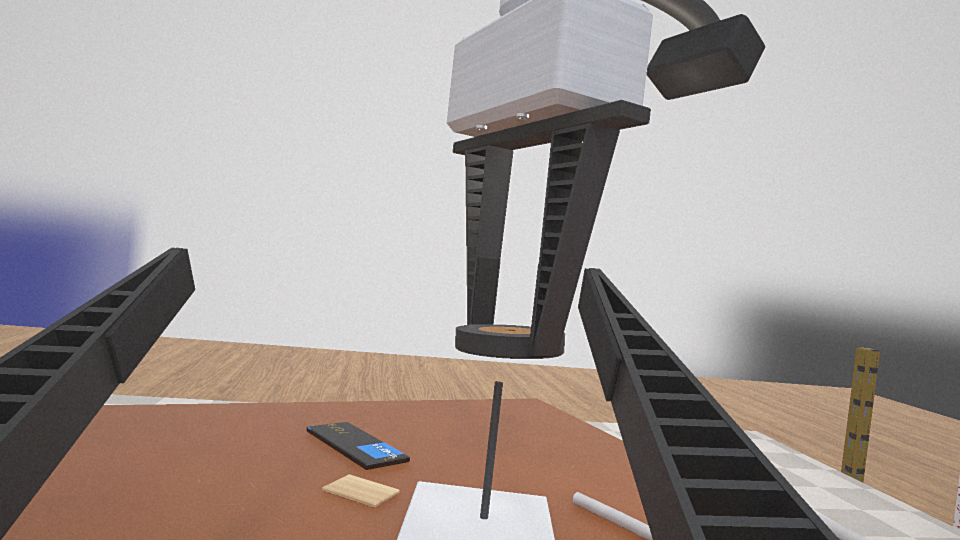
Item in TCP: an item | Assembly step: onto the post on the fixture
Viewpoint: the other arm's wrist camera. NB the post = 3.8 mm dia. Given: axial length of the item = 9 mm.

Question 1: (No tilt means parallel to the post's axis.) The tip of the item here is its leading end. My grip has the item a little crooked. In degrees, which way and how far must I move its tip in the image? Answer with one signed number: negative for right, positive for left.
4°

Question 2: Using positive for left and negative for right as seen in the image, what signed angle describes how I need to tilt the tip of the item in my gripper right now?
4°

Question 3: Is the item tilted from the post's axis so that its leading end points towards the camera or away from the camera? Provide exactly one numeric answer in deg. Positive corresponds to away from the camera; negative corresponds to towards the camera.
-1
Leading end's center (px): (509,350)
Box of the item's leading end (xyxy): [454, 343, 564, 359]
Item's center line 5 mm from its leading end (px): (509,339)
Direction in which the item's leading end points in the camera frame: [-0.05, 1.00, 0.01]
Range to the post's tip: 26.8 cm
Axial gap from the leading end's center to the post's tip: 14.2 mm
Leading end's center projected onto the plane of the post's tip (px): (505,382)
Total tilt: 4°
